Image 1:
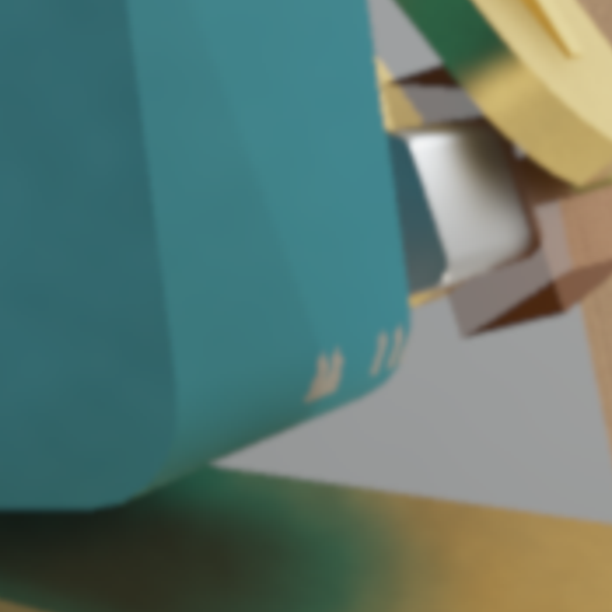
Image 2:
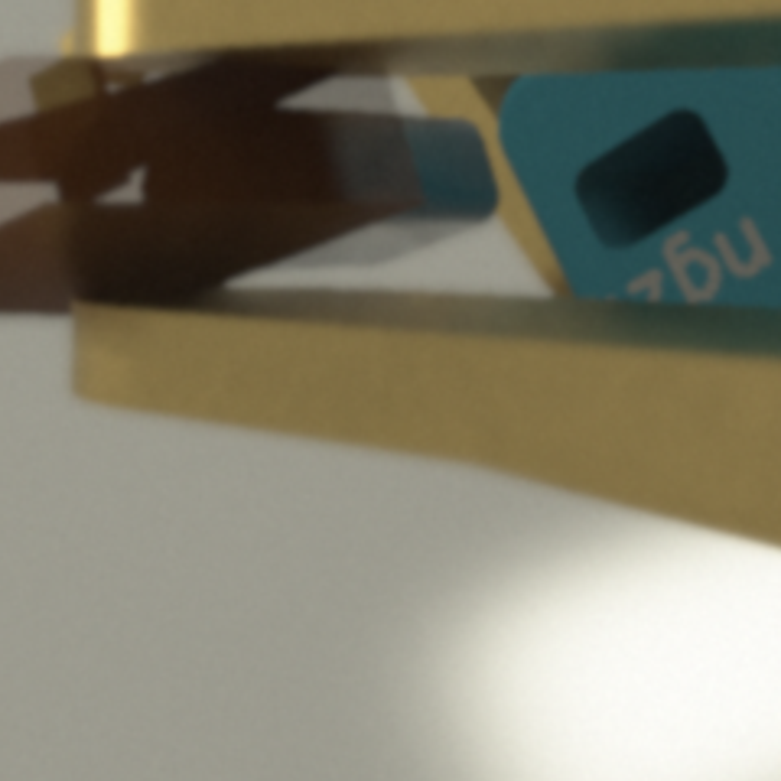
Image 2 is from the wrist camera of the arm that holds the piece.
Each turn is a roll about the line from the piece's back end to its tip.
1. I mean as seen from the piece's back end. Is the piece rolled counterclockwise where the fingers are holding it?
yes
